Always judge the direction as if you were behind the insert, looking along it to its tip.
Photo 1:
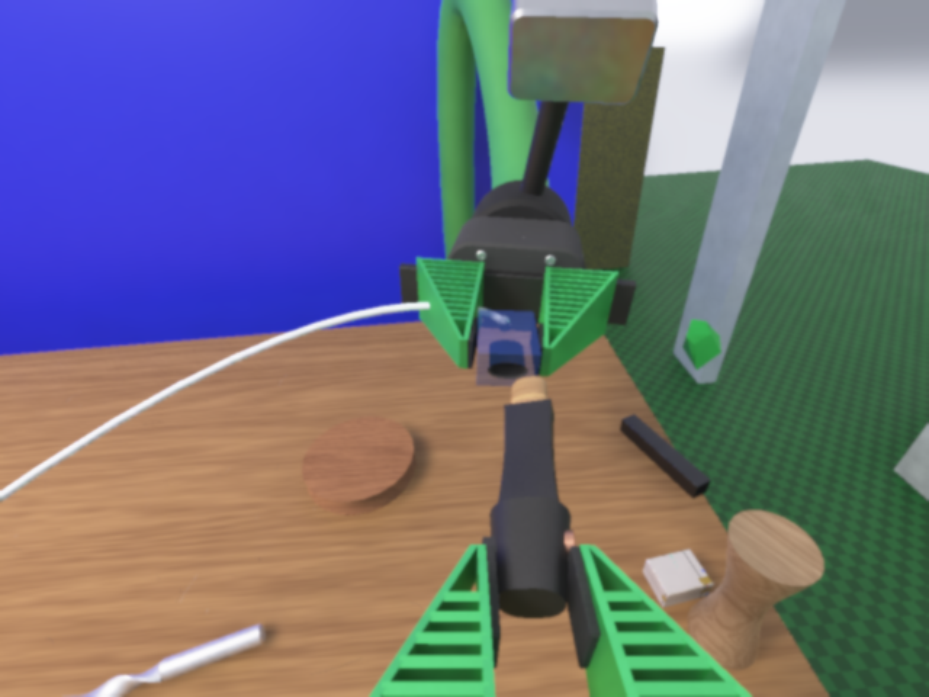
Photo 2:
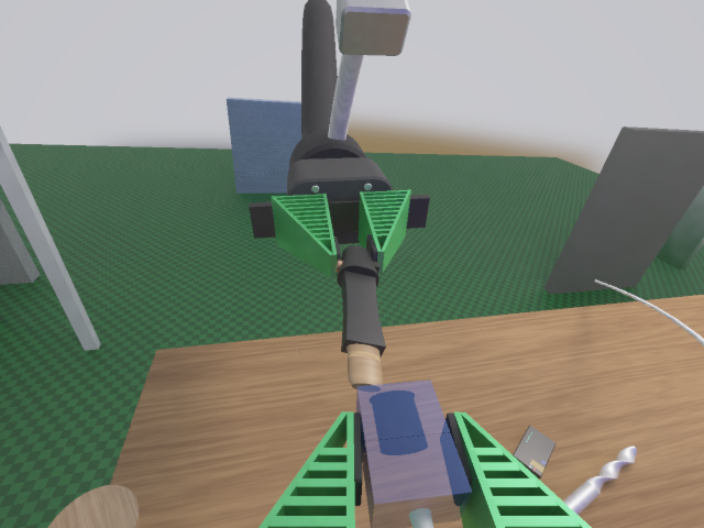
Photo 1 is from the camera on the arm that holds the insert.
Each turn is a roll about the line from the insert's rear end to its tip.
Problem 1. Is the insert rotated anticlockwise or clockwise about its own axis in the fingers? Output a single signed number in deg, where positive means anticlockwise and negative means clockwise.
15.9
